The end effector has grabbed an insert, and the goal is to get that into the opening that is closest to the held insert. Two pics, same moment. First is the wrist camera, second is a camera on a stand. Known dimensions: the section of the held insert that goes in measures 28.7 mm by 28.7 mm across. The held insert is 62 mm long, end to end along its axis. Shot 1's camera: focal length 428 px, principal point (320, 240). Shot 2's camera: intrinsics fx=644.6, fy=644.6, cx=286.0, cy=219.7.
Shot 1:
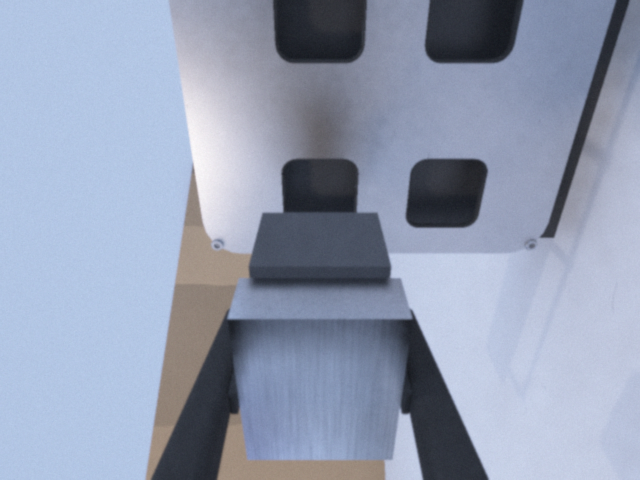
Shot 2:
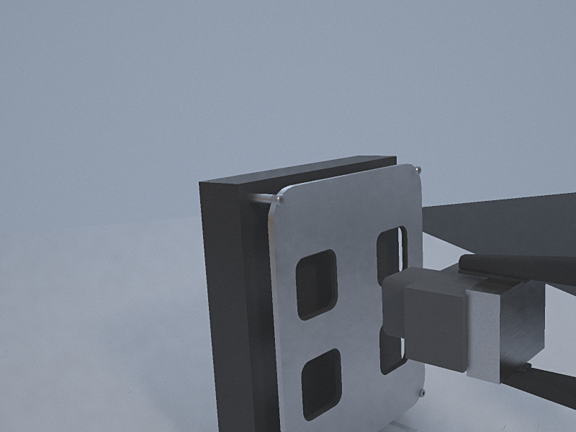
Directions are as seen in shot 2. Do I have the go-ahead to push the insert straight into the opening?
Yes. It's lined up and straight, so push it straight in.

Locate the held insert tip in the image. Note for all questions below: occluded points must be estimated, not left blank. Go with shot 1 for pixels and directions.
(320, 254)

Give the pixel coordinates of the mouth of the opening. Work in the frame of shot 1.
(320, 194)

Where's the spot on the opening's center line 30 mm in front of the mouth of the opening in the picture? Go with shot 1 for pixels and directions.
(320, 226)

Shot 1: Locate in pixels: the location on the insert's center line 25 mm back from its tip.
(320, 298)

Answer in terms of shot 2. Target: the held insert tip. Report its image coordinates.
(398, 299)

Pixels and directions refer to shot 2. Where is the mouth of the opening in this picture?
(317, 284)

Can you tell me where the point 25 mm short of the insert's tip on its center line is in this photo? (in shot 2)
(444, 308)

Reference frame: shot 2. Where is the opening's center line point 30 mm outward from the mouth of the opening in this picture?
(363, 293)

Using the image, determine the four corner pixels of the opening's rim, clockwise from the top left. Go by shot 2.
(296, 261), (334, 248), (337, 305), (299, 321)

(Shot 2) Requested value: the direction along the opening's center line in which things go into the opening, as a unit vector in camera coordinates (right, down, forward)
[-0.74, -0.08, 0.67]

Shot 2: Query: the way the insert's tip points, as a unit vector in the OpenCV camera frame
[-0.74, -0.08, 0.67]

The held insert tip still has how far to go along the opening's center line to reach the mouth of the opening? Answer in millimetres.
50.5 mm

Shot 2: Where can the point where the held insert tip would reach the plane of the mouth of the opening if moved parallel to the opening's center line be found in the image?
(317, 284)

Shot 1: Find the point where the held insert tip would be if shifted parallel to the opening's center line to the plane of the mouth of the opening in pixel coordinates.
(320, 194)
